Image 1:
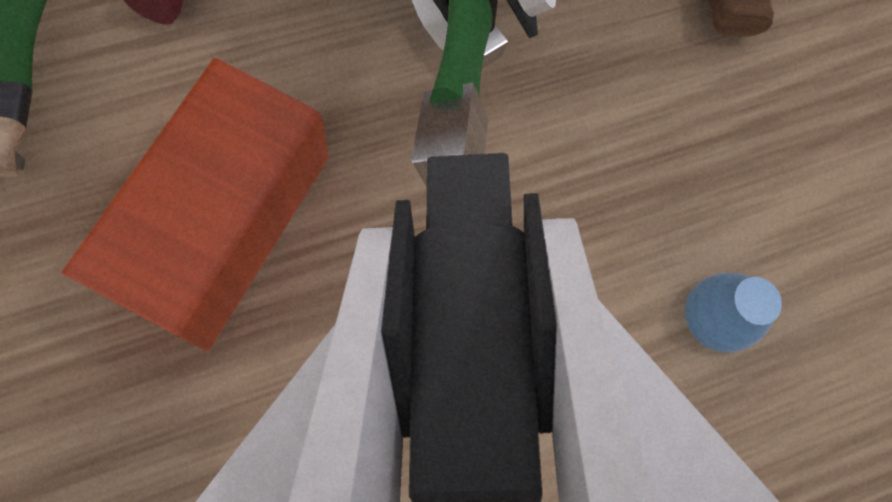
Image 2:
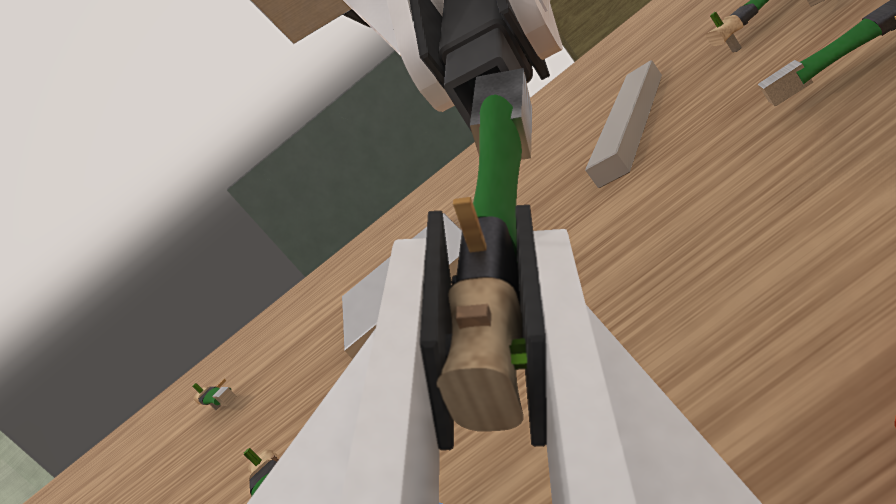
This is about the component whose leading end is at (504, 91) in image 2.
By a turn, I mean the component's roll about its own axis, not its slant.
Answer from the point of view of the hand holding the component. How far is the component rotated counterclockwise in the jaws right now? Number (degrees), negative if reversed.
10

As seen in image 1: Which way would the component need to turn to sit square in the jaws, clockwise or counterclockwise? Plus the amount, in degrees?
counterclockwise, 10°

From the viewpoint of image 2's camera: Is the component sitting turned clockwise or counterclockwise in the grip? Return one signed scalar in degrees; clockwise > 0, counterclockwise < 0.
-10
